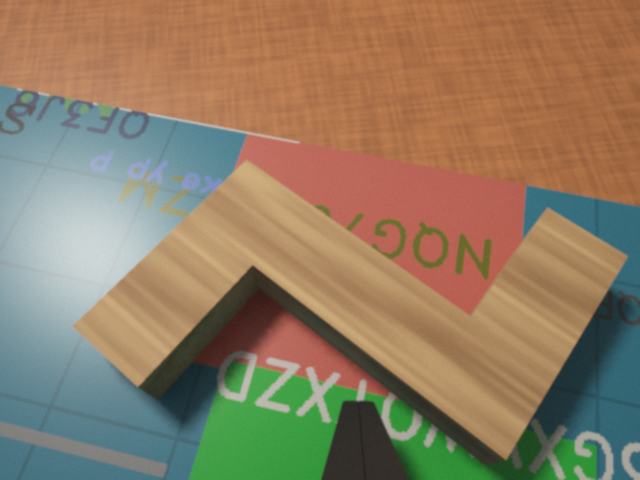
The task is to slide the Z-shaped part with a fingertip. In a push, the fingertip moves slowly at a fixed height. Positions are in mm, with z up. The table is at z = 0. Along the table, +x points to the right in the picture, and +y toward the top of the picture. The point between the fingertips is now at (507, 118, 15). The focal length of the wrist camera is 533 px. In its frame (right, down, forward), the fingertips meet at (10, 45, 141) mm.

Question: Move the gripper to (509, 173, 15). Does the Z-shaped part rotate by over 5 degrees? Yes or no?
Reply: Yes
